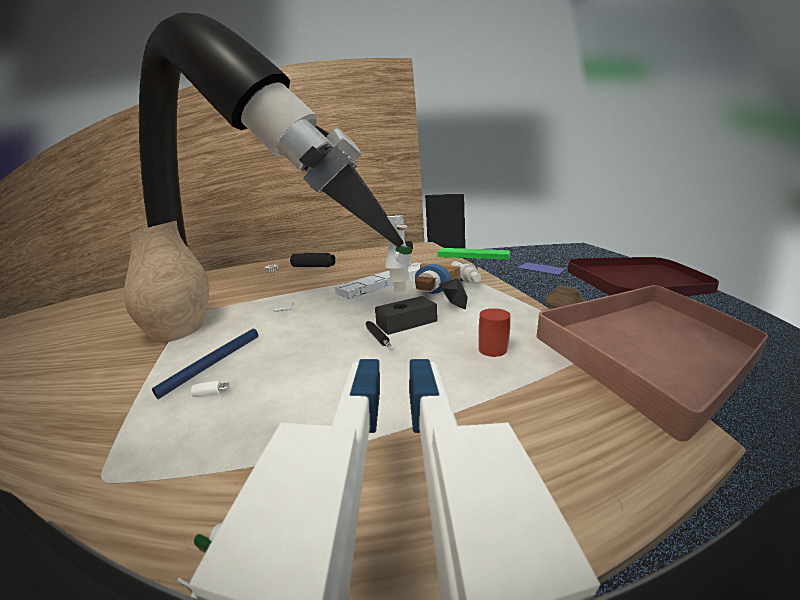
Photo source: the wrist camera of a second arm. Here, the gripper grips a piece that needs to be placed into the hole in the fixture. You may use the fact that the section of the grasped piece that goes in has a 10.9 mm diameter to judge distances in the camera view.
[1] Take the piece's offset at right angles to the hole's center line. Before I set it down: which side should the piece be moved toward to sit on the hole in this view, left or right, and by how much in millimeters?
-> Left, 1 millimeter
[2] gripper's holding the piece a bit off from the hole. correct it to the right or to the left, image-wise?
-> to the left
